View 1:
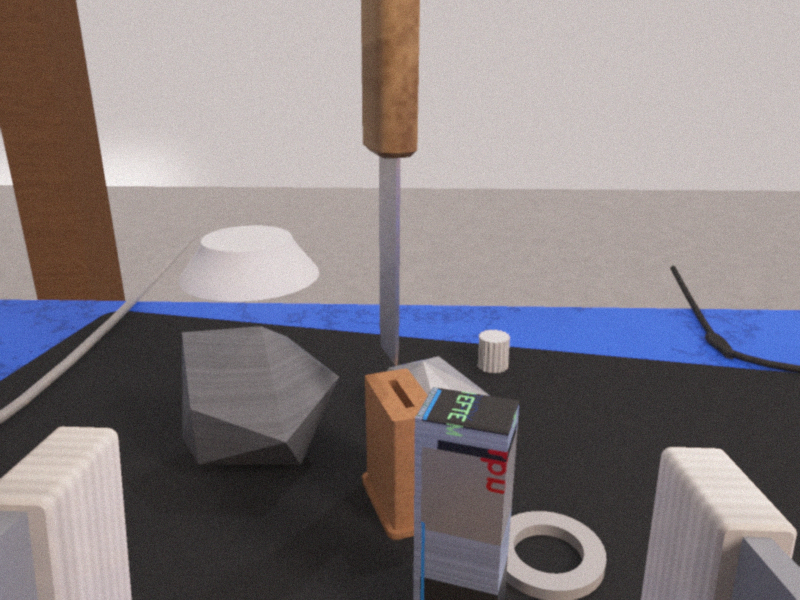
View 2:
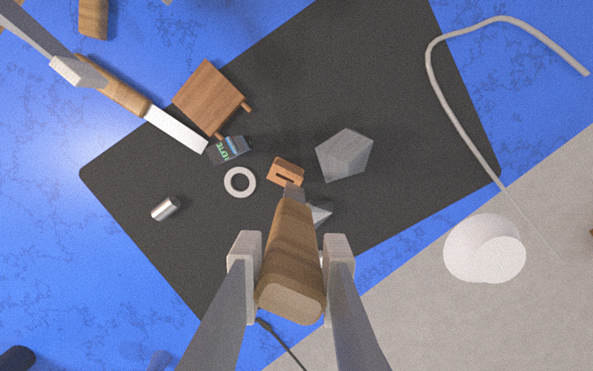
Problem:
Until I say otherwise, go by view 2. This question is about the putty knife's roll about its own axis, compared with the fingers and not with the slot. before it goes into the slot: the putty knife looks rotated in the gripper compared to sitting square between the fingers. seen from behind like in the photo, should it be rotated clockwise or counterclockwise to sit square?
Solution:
counterclockwise

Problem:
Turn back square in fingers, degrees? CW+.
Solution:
-25°

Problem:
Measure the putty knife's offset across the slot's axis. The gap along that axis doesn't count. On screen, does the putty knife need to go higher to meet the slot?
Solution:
Yes

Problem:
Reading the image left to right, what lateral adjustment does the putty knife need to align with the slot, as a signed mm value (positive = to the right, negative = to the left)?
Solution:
-10.2 mm
